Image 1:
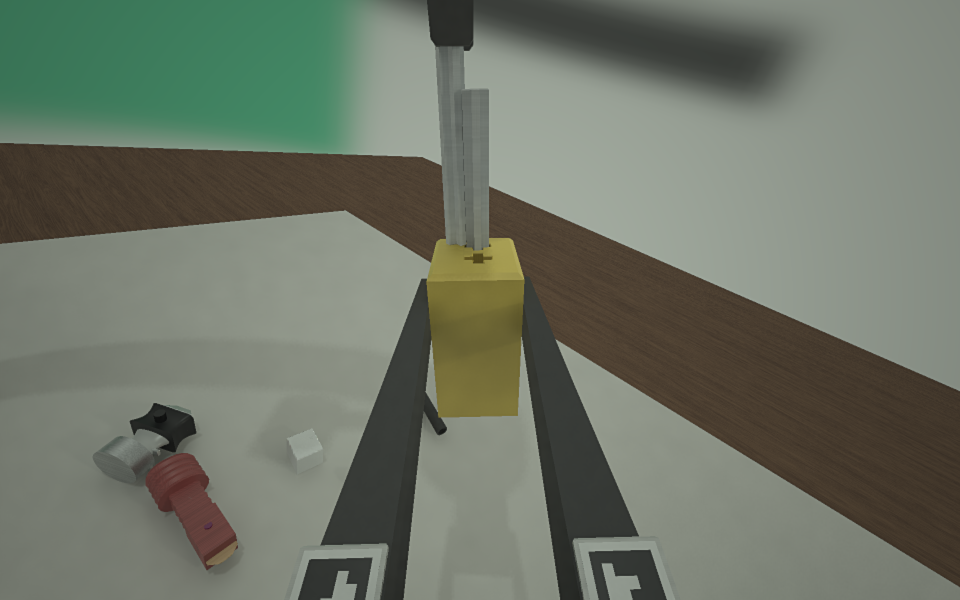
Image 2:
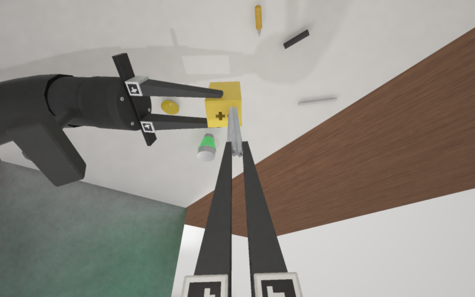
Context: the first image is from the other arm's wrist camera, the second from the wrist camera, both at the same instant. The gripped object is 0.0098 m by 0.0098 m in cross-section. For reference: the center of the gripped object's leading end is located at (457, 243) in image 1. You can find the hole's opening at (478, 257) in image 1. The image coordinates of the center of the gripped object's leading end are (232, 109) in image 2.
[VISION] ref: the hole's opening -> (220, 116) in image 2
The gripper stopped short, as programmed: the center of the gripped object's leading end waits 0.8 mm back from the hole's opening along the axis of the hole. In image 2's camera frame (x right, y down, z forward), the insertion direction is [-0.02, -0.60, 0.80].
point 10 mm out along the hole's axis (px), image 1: (477, 233)
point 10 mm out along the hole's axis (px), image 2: (219, 120)
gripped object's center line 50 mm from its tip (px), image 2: (235, 132)
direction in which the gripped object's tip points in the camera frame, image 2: [-0.07, -0.60, 0.80]
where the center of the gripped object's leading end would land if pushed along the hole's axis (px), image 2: (232, 109)
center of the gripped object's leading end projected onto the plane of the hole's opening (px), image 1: (457, 245)
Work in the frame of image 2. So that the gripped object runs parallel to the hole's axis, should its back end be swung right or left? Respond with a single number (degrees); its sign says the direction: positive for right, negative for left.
-3
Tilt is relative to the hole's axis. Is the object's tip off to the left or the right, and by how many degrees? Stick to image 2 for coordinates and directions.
The left, 3°
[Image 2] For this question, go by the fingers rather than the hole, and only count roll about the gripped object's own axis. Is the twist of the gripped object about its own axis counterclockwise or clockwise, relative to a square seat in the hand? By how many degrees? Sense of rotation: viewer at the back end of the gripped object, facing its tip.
counterclockwise, 29°
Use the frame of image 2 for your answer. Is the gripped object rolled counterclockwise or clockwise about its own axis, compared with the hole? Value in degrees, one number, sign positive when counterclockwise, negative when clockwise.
+29
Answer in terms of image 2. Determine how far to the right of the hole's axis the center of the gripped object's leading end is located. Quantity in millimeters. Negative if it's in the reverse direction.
+14.1
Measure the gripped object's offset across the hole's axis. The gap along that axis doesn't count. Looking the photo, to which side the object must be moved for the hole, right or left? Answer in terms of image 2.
Left
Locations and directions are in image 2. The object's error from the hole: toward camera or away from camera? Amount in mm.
Toward camera, 10.3 mm.
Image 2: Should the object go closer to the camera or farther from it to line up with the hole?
Farther
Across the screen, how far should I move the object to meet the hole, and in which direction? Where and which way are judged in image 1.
8.3 mm to the right
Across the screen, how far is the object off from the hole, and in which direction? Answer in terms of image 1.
8.3 mm to the left
